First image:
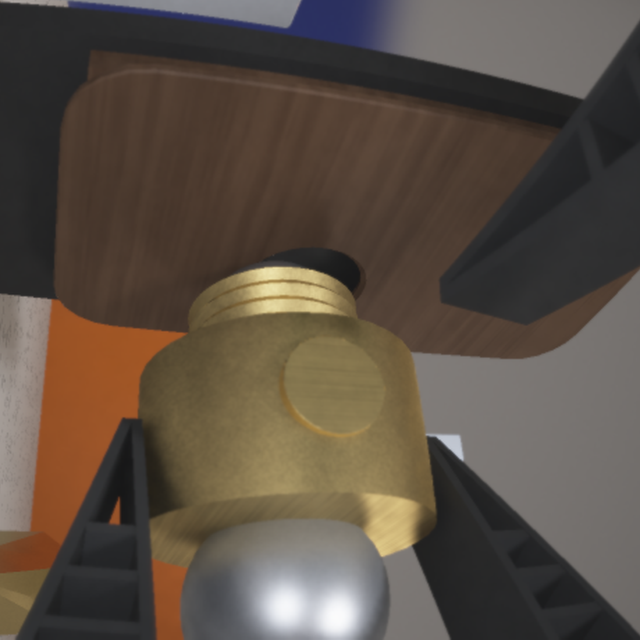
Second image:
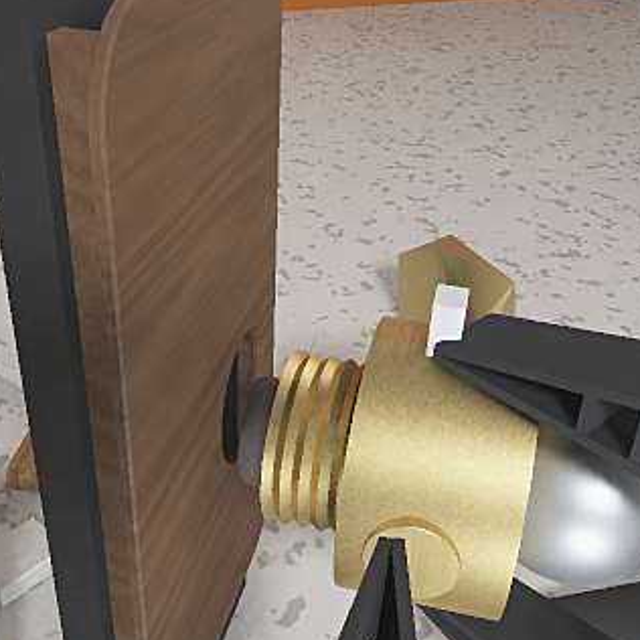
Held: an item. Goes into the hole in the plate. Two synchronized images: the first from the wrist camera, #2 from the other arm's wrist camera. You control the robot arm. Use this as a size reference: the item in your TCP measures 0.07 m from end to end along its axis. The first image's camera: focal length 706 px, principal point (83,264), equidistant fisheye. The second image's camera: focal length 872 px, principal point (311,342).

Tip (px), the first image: (270,291)
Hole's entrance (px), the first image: (303,287)
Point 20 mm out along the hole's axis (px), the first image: (312,377)
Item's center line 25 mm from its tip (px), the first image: (278,408)
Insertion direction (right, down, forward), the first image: [0.08, -0.80, 0.60]
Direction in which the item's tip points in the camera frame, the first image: [0.08, -0.80, 0.60]
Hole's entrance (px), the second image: (243,394)
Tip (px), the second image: (253,428)
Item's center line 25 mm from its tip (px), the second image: (385,453)
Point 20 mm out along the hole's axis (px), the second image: (350,414)
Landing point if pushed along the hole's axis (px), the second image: (243,426)
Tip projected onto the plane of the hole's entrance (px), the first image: (269,283)
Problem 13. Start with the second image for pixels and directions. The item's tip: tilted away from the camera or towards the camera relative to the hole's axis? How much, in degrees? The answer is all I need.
0°
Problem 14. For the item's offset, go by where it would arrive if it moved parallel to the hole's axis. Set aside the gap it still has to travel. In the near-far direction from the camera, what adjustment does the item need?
Move it nearer the camera.
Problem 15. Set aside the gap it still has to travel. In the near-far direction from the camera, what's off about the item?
It's too far from the camera.
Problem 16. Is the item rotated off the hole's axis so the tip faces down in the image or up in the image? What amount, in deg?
0°
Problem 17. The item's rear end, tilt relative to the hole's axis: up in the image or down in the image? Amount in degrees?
0°
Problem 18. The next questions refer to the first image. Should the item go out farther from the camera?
Yes
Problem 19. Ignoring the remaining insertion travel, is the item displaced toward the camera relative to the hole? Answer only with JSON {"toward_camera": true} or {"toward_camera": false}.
{"toward_camera": true}
